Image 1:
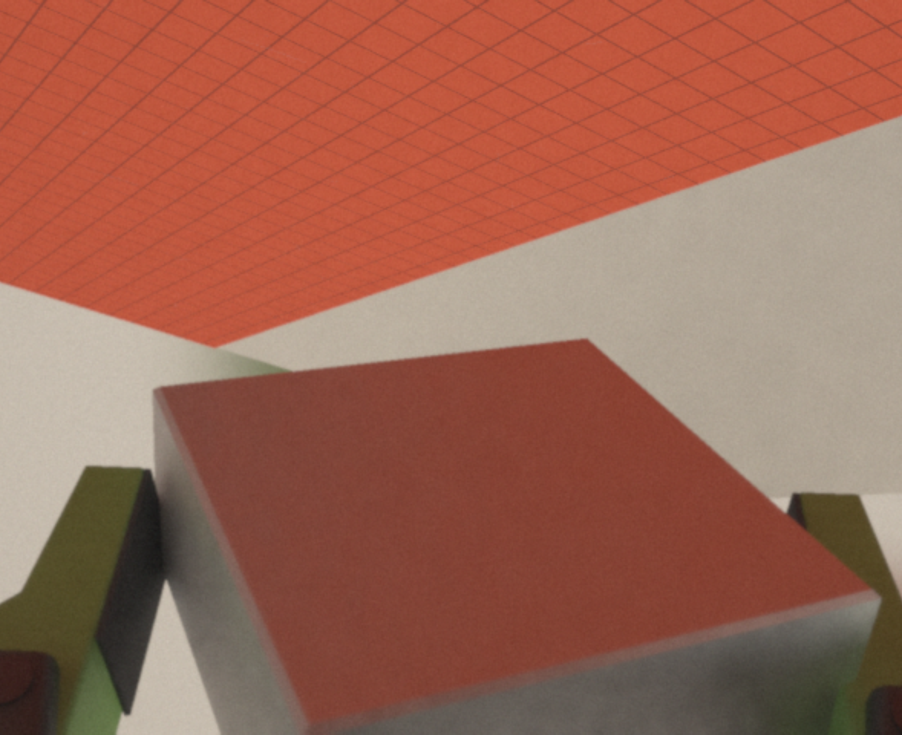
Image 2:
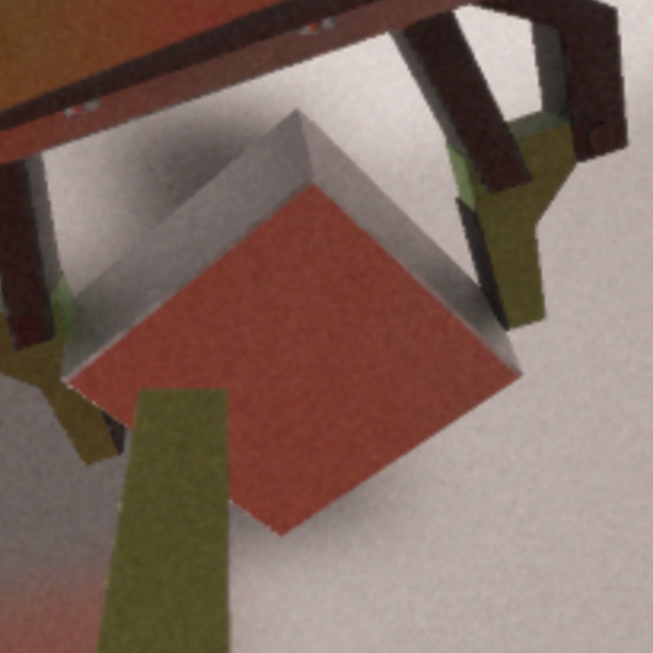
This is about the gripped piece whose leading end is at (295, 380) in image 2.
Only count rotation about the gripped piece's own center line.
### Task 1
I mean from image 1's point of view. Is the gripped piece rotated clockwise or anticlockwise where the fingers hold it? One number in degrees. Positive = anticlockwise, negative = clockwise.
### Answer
26

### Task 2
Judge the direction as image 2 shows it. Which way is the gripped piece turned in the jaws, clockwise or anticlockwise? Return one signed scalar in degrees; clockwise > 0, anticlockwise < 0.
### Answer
-26

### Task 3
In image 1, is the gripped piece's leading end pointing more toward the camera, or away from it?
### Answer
Toward

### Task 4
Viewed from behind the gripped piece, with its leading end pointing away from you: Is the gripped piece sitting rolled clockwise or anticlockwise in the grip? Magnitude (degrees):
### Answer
26° clockwise

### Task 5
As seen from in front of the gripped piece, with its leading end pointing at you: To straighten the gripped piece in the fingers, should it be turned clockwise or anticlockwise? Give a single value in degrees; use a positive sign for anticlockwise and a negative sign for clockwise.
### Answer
-26
